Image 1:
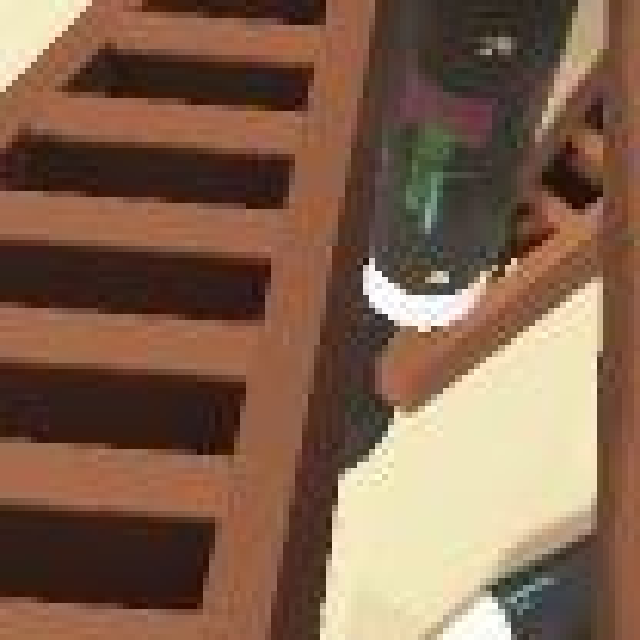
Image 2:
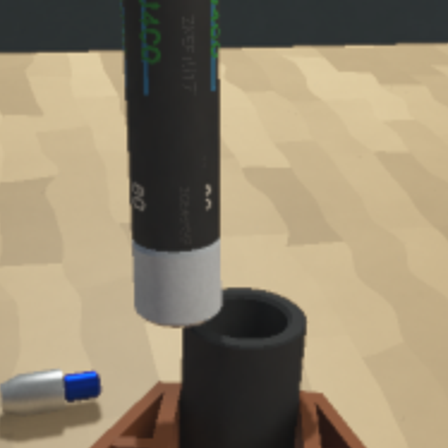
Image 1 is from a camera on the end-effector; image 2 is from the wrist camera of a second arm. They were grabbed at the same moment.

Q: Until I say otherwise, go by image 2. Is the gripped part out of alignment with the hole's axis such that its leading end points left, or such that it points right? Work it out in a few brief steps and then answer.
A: Leading end at (178, 310)
30 mm back along its center line: (173, 130)
If it were straight, that would be at (184, 133)
The difference has a component of 11.6 px left
At about 6.75 px/mm, that's 11.6 / 6.75 = 1.7 mm
Its tail end leans asin(1.7 / 30) = 3° that way, so its leading end points right
So: Right

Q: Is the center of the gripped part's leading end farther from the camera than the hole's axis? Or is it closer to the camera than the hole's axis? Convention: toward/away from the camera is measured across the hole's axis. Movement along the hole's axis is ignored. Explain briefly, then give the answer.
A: Image 2: leading end at (178, 310), hole at (245, 315)
Image 1: leading end at (425, 259), hole at (313, 237)
Let g be the gap along the axis, d the offset away from image 2's camera, and s the offset to the right in image 2
s ≈ -11.1 mm
In image 2 it looks 0.0 mm out along the axis: 0.87 g + 0.49 d + 0.02 s = 0.0
In image 1 it looks -2.4 mm out along the axis: 0.31 g - 0.75 d + 0.59 s = -2.4
Solving: g = 2.7 mm, d = -4.4 mm
So: Closer

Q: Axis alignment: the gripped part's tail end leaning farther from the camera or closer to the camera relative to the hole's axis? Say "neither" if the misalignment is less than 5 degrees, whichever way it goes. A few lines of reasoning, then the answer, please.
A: Leading end at (178, 310)
30 mm back along its center line: (173, 130)
If it were straight, that would be at (184, 133)
The difference has a component of 2.5 px farther from the camera
At about 2.13 px/mm, that's 2.5 / 2.13 = 1.2 mm
Its tail end leans asin(1.2 / 30) = 2° that way, so its leading end points closer to the camera
So: neither

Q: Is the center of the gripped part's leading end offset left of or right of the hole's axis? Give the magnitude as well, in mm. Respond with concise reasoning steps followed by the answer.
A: Leading end at (178, 310), hole at (245, 315)
Gap along the axis ≈ 2.6 mm
Pushed straight in, it lands at (177, 324)
Its miss has a component of 67.2 px left
Scale that way ≈ 6.06 px/mm
Offset = 67.2 / 6.06 = 11.1 mm
So: 11.1 mm left

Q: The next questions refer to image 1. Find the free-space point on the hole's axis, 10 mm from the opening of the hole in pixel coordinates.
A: (313, 205)

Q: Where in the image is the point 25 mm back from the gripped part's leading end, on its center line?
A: (440, 191)

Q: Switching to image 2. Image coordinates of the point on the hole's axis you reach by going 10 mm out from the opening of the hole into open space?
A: (249, 261)

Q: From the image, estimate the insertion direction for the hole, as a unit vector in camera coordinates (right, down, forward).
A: [-0.07, 0.90, 0.42]

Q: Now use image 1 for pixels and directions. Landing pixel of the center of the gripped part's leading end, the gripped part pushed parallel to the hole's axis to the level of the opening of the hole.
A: (424, 267)

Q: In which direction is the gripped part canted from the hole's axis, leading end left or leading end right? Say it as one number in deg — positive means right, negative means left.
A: -1
